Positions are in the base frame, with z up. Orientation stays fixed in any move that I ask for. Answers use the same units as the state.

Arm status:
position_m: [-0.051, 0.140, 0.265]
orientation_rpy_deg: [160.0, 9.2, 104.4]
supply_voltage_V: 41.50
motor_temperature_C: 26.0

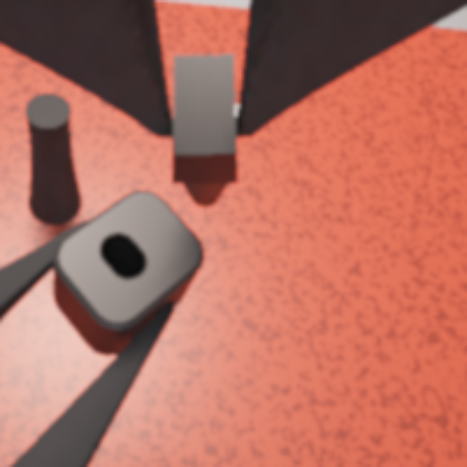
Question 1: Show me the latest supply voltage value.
41.50 V
